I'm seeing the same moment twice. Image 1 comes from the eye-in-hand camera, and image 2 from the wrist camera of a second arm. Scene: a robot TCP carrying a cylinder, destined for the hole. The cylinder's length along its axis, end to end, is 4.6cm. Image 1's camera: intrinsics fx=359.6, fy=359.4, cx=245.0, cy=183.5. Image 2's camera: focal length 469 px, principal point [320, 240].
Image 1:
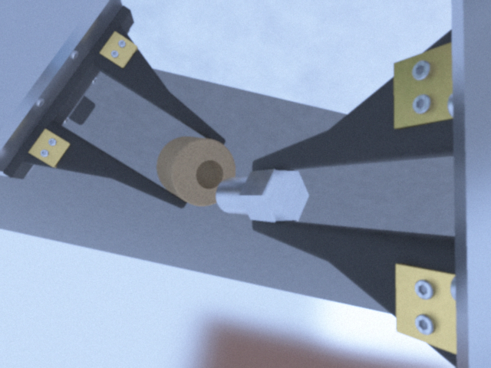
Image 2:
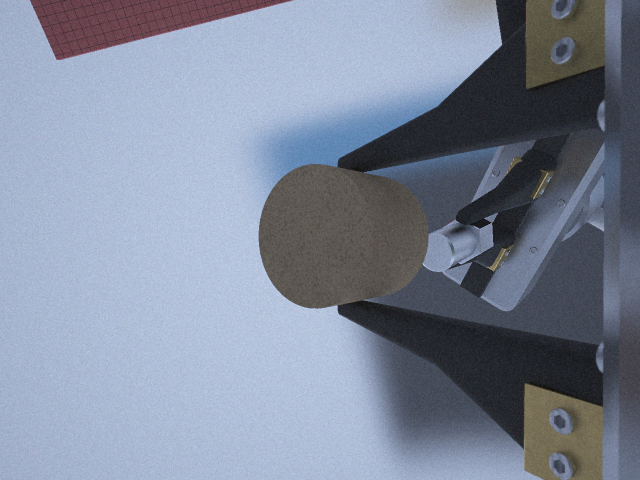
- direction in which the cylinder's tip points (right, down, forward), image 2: [-0.62, 0.19, -0.76]
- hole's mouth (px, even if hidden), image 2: [366, 234]
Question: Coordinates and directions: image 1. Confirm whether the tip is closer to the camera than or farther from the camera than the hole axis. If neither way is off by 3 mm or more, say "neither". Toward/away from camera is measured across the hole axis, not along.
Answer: closer
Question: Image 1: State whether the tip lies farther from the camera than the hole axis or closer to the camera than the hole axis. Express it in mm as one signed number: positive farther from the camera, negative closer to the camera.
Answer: -7
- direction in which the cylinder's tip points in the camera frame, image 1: [-0.53, 0.03, 0.85]
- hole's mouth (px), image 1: [209, 174]
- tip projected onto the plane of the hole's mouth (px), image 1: [196, 181]
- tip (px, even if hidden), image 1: [230, 195]
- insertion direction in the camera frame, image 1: [-0.46, -0.15, 0.87]
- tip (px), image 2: [434, 252]
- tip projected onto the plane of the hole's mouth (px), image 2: [378, 256]
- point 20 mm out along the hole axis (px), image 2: [392, 234]
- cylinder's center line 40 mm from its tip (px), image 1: [278, 195]
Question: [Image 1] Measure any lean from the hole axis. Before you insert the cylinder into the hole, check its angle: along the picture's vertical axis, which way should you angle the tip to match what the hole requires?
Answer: Up
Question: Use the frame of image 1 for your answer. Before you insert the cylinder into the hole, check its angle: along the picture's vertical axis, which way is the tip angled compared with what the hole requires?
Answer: Down
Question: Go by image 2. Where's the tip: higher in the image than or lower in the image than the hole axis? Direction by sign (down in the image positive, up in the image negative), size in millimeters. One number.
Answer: 8
